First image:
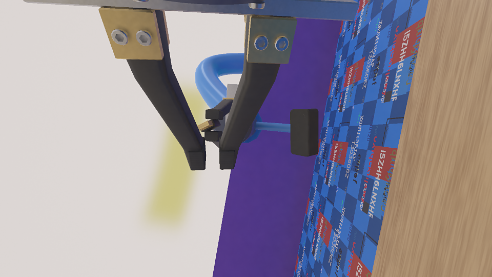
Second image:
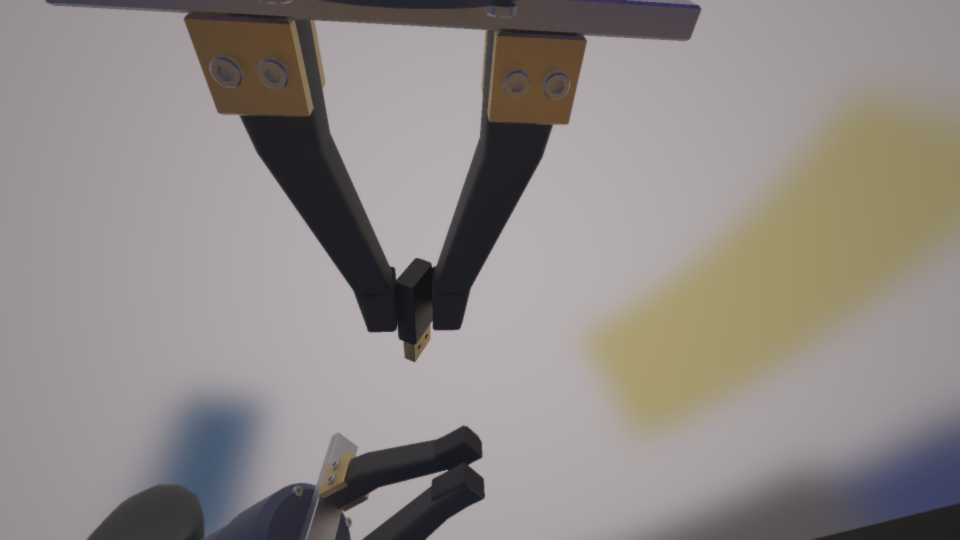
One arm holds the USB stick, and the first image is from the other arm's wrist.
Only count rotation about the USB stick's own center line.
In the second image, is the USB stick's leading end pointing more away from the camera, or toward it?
away
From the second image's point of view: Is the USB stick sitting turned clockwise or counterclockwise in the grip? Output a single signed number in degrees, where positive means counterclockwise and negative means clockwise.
-28
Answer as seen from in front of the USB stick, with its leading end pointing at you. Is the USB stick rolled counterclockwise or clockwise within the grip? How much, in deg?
counterclockwise, 28°
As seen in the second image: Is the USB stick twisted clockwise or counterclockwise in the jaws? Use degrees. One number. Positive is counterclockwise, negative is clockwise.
-28
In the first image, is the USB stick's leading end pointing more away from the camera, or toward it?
toward
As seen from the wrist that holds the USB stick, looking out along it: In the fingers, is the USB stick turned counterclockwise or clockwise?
clockwise
